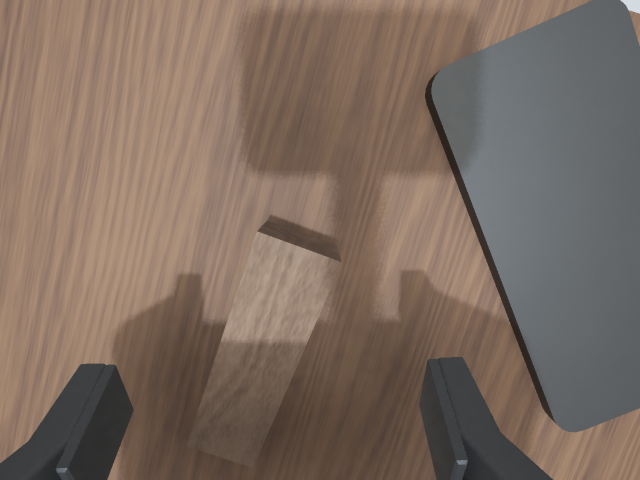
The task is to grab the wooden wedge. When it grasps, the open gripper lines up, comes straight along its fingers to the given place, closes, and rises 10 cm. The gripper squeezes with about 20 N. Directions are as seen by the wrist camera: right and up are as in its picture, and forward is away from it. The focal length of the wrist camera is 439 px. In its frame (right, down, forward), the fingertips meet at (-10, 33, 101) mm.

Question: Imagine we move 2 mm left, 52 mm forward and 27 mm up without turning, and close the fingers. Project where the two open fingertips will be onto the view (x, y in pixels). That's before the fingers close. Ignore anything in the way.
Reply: (186, 258) and (381, 255)

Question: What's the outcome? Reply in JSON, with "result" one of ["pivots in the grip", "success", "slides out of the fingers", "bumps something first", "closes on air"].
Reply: {"result": "success"}

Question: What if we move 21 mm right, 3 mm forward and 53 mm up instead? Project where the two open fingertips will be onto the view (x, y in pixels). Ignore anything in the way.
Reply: (223, 158) and (509, 154)

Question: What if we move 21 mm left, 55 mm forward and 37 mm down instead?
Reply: (135, 439) and (326, 435)

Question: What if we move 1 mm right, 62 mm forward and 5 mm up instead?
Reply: (202, 318) and (385, 315)

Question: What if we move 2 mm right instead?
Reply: (134, 387) and (431, 381)

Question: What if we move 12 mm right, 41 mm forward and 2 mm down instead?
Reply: (218, 351) and (429, 347)
